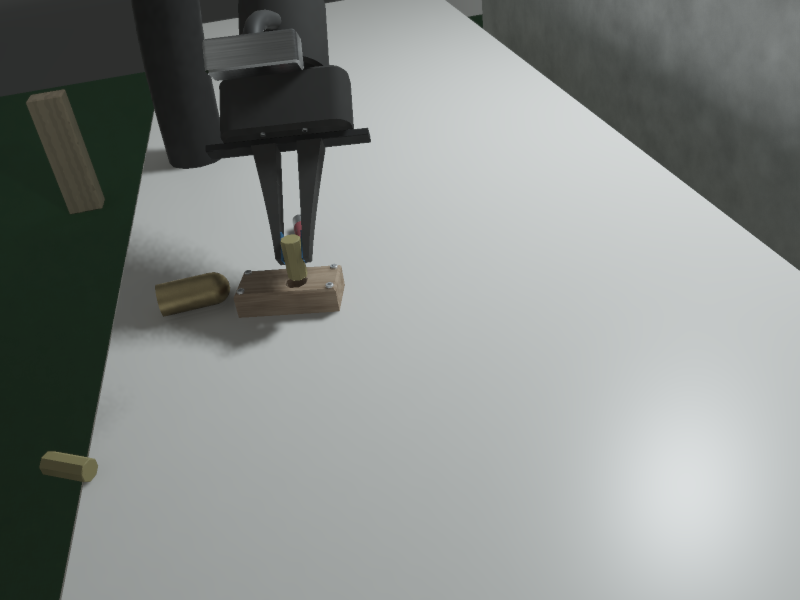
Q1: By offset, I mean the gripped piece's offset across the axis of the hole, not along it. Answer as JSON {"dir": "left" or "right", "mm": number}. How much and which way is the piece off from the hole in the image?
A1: {"dir": "right", "mm": 2.6}
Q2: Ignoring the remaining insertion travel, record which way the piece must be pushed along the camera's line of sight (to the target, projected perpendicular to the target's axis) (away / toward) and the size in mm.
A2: Away, 15.1 mm
